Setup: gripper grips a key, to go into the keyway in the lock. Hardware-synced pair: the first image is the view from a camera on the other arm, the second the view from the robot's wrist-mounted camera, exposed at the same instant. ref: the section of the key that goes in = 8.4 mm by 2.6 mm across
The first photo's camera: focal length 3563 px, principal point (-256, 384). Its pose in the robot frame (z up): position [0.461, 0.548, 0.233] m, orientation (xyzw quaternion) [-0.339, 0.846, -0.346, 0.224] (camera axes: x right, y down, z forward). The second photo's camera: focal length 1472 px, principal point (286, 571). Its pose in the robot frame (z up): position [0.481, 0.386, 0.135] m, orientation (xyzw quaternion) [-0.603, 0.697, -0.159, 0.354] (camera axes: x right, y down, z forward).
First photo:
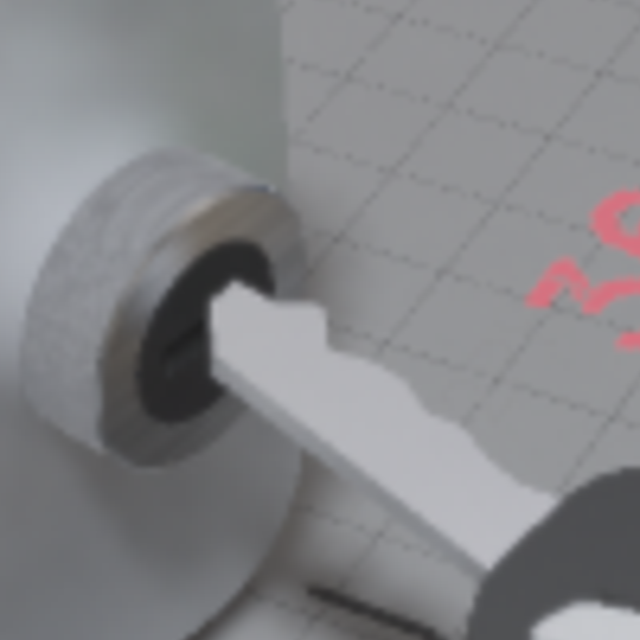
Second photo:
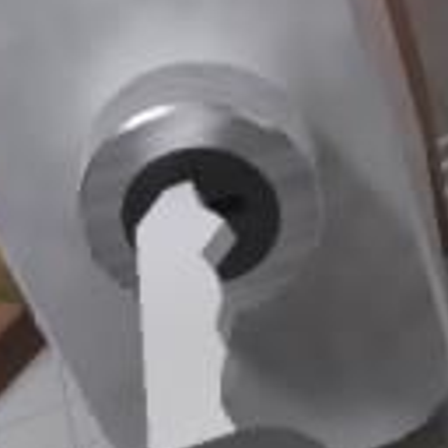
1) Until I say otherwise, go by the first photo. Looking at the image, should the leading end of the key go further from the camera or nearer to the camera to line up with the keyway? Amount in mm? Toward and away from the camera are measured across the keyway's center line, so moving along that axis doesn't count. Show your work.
The first photo: leading end at (222, 303), keyway at (205, 331)
The second photo: leading end at (184, 195), keyway at (201, 218)
Let g be the gap along the axis, d the offset away from the first photo's camera, and s the offset downward in the first photo
s ≈ -2.3 mm
In the first photo it looks 0.0 mm out along the axis: 0.85 g + 0.53 d = 0.0
In the second photo it looks -1.5 mm across the axis (right is positive): 0.87 d - 0.49 s = -1.5
Solving: g = 1.9 mm, d = -3.0 mm
Answer: Further, 3.0 mm
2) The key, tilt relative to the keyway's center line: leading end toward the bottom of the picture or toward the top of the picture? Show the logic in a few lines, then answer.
Leading end at (222, 303)
30 mm back along its center line: (561, 566)
If it were straight, that would be at (573, 492)
The difference has a component of 71.4 px toward the bottom of the picture
At about 15.44 px/mm, that's 71.4 / 15.44 = 4.6 mm
Its back end leans asin(4.6 / 30) = 9° that way, so its leading end points toward the top of the picture
Answer: Up
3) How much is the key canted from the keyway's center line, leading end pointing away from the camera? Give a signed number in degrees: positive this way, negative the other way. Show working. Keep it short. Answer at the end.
If it were straight, the key would be seen about 58° from end-on
It's seen about 70° from end-on
Its back end leans 70 - 58 = 12° further from the camera, so its leading end points nearer to the camera
Answer: -12
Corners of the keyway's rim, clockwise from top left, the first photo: (162, 349), (245, 285), (247, 315), (165, 378)
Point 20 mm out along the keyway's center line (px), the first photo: (429, 454)
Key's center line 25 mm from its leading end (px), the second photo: (203, 431)
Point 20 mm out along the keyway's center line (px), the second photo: (196, 359)
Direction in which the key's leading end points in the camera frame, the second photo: [-0.10, -0.87, 0.49]
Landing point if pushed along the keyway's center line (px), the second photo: (184, 182)
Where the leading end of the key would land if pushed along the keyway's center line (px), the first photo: (200, 291)
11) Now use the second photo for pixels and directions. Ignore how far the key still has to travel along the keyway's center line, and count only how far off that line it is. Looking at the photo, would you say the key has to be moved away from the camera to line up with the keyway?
Yes
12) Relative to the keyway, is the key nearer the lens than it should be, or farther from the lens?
Nearer
